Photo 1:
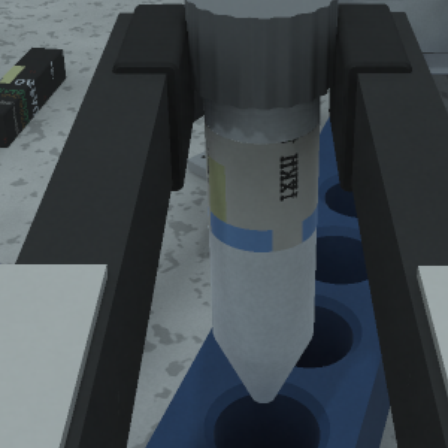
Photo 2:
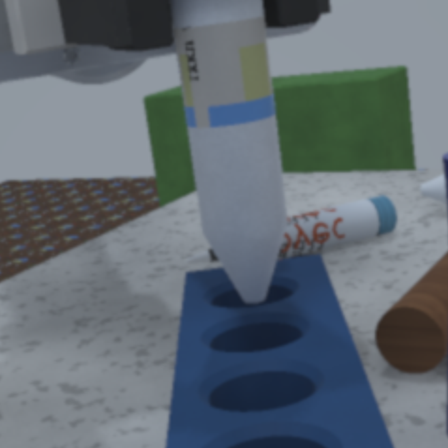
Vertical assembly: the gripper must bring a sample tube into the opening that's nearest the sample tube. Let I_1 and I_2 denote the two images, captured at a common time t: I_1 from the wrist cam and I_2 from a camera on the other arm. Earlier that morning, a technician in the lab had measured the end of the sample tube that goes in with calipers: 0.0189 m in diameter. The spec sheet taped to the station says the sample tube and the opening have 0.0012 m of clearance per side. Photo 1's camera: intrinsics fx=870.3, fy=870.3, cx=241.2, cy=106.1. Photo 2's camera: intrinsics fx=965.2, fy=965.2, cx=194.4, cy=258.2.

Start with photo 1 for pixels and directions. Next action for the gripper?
It's lined up and straight, so slide it straight in.
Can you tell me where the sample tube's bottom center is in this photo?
(263, 394)
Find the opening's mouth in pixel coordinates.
(266, 425)
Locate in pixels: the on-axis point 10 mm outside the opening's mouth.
(266, 387)
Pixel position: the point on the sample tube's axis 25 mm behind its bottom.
(262, 292)
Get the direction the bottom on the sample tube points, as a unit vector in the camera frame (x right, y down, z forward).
[0.01, 0.89, 0.45]
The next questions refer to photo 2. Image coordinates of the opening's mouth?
(255, 331)
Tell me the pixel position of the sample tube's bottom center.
(254, 299)
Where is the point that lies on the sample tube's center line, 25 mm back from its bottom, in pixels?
(240, 191)
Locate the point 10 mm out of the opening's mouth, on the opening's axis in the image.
(249, 289)
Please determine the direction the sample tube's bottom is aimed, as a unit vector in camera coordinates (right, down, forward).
[0.14, 0.95, 0.27]
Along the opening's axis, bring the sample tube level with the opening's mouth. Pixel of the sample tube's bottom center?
(258, 331)
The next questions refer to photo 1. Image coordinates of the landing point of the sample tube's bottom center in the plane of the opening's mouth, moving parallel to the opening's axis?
(263, 423)
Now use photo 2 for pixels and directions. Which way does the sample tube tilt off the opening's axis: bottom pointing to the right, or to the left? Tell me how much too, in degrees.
0 deg
